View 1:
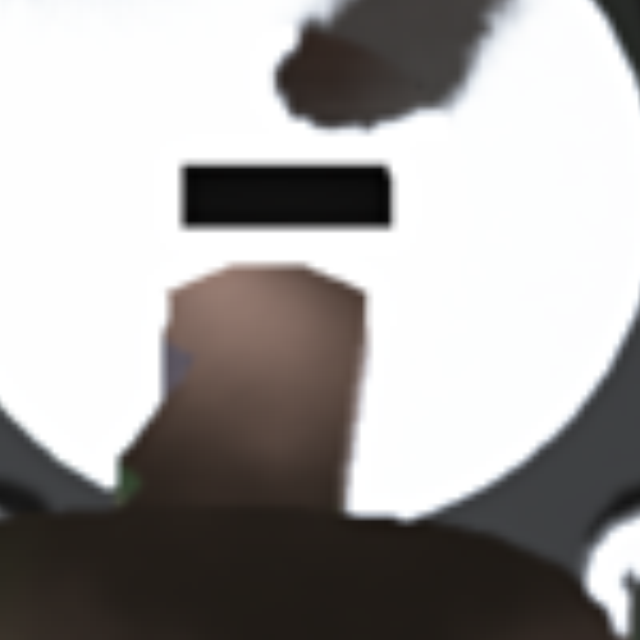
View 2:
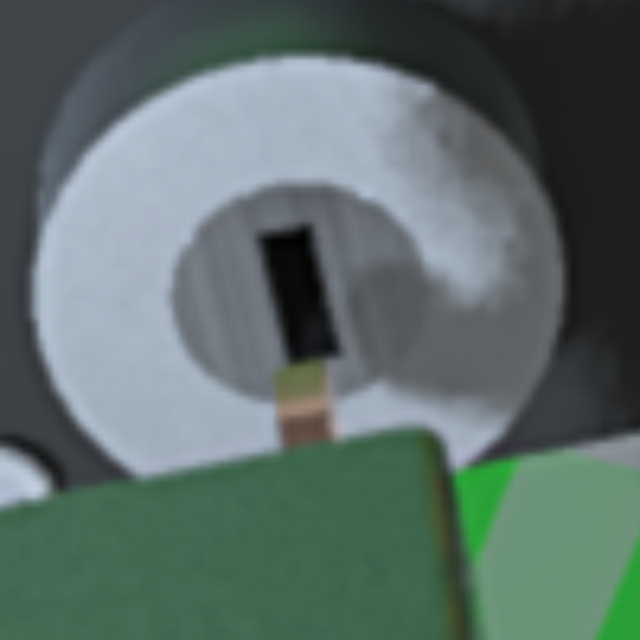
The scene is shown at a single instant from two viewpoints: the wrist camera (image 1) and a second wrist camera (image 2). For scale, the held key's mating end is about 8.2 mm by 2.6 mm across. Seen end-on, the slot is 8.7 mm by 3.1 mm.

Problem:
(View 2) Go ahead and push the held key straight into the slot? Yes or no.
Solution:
Yes. It's lined up and straight, so slide it straight in.
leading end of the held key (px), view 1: (268, 290)
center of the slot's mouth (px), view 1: (285, 196)
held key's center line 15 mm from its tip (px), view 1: (233, 457)
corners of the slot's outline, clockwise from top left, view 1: (174, 159), (395, 159), (396, 233), (177, 233)
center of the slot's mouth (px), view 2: (299, 295)
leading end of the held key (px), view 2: (308, 393)
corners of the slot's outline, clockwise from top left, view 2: (255, 233), (311, 222), (343, 356), (287, 367)
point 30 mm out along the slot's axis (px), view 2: (329, 629)
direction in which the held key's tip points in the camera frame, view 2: [-0.03, -0.36, 0.93]
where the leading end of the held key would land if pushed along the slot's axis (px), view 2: (300, 297)
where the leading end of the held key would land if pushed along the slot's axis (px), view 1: (288, 196)
